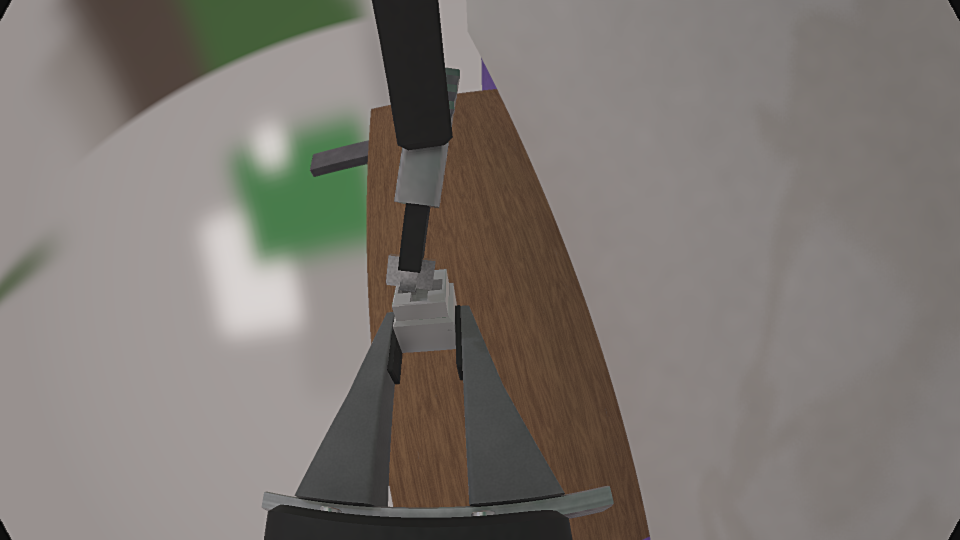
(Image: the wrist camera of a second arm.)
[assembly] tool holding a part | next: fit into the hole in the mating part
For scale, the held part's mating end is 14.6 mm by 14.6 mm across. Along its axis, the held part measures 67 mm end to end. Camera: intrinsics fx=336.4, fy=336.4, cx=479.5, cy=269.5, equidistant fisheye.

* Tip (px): (409, 285)
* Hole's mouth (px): (420, 286)
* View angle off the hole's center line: 53°
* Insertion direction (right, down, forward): [0.08, 0.80, 0.59]
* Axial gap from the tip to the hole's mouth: 8.3 mm
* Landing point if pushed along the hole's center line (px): (414, 305)
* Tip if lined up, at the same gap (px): (415, 267)
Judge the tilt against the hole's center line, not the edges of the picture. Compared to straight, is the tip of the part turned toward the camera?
Yes
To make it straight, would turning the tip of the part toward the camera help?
No
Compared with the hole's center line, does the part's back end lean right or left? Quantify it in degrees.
20° right
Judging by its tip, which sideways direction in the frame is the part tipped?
Left
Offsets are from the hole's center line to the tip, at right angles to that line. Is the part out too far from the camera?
No
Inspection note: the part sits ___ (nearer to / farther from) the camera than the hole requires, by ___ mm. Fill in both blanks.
Nearer to, 9.4 mm
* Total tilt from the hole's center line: 30°
